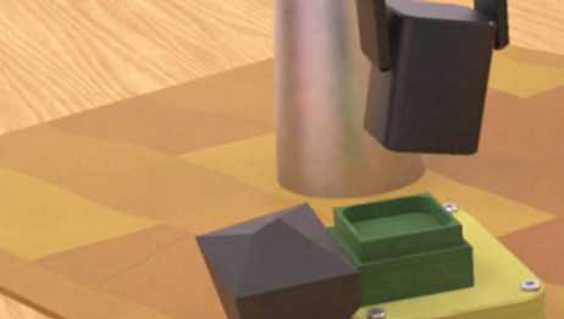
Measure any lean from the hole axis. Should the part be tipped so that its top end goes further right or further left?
left

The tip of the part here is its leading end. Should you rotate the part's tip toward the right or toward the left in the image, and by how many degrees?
Toward the right, 11°

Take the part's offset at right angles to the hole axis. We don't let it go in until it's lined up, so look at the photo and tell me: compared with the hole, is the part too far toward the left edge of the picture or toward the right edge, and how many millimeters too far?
Toward the right edge, 7.4 mm

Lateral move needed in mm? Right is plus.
-7.4 mm

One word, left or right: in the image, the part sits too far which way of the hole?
right

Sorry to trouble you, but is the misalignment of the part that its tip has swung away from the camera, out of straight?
No

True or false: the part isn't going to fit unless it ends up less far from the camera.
False

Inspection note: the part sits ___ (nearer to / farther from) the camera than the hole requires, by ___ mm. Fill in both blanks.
Nearer to, 21.1 mm

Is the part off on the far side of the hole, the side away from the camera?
No
